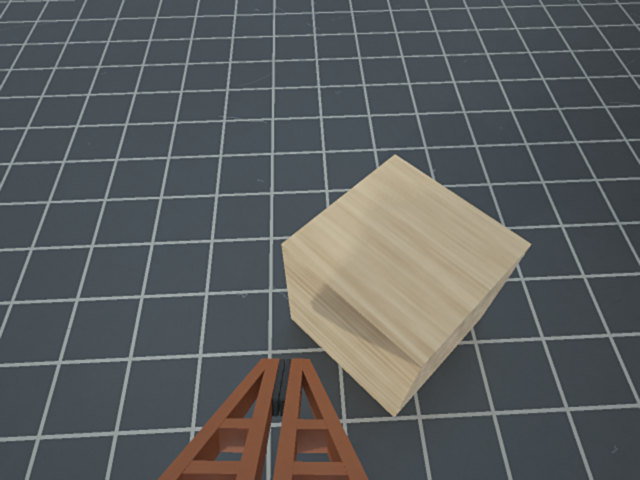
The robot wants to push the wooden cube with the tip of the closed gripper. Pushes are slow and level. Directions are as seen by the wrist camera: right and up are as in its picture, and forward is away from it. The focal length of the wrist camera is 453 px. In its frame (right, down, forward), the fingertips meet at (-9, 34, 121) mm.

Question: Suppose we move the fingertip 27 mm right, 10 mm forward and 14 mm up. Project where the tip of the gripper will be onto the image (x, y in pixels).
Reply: (380, 308)

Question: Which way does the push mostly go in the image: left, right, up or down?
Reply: right

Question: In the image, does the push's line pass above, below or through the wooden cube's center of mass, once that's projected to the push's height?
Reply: Below it

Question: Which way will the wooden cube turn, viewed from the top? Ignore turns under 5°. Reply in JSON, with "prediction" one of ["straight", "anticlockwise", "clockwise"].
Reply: {"prediction": "anticlockwise"}
